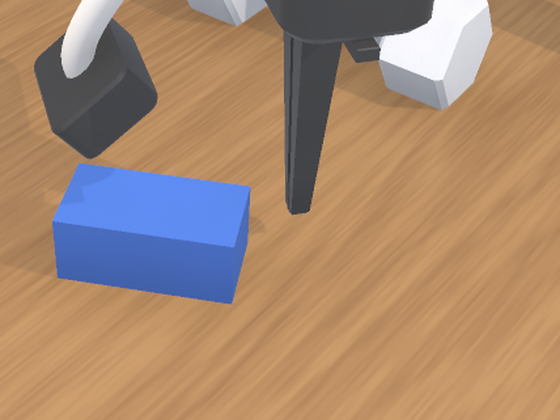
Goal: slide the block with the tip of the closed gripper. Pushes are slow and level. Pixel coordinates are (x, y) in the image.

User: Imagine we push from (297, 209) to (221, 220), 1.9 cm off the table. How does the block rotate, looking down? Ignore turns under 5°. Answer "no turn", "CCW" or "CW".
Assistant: no turn
